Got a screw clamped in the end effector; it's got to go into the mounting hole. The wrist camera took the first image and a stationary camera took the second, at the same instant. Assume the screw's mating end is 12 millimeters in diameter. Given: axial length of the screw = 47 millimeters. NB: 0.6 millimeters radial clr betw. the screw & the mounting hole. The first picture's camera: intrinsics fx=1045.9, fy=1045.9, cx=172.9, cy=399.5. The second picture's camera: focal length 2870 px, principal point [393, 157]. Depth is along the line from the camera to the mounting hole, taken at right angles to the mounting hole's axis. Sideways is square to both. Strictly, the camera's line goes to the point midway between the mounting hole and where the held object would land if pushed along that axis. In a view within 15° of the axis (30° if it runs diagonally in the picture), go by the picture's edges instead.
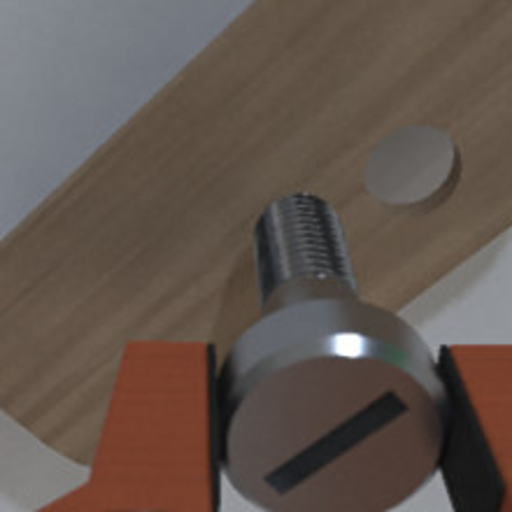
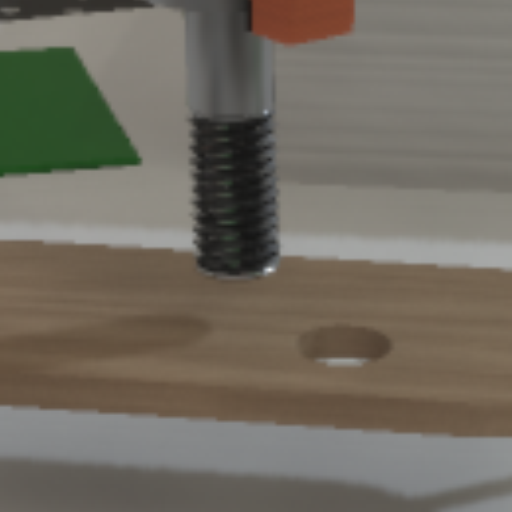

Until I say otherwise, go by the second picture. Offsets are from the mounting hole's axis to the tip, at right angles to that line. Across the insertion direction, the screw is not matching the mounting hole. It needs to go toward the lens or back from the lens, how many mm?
Toward the lens, 9.5 mm.

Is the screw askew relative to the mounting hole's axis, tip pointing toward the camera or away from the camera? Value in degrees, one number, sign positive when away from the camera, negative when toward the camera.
-1
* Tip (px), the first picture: [297, 232]
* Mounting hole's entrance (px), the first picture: [412, 172]
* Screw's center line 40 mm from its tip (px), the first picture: [327, 403]
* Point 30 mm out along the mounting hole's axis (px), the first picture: [466, 272]
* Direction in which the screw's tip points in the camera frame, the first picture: [0.02, -0.56, 0.83]
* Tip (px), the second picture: [237, 267]
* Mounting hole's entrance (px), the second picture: [343, 344]
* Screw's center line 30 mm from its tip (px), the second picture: [229, 54]
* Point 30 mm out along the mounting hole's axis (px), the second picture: [344, 131]
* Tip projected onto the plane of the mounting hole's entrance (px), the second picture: [238, 317]
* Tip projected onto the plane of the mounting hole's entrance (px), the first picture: [291, 210]
